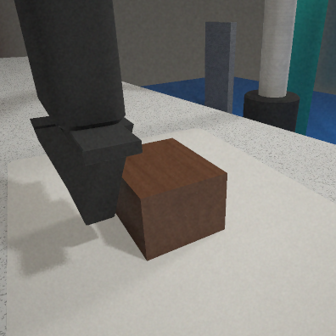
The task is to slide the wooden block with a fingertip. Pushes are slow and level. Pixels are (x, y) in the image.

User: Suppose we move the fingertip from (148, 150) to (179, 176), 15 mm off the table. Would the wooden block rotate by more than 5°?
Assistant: Yes.
